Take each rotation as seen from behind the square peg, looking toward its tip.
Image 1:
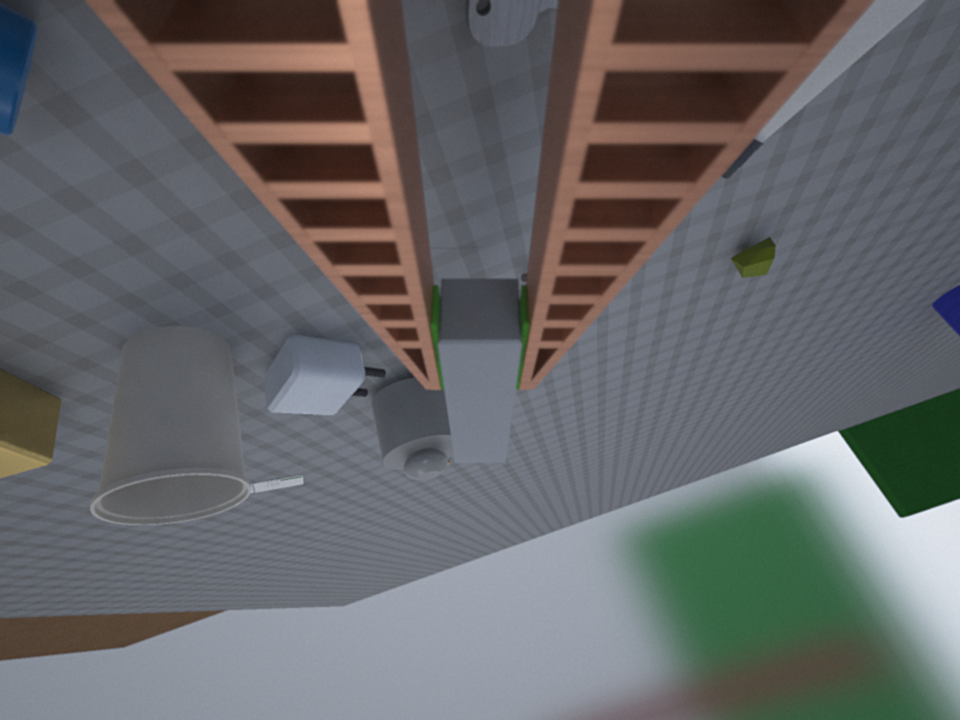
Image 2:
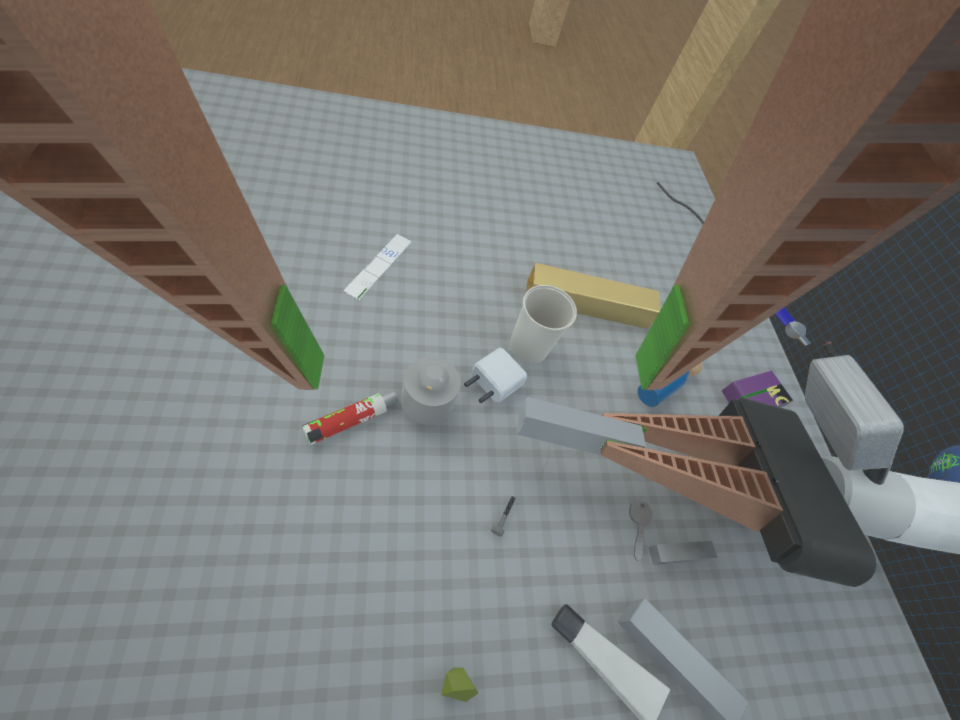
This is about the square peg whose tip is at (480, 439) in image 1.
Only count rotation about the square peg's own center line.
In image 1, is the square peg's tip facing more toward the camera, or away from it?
away
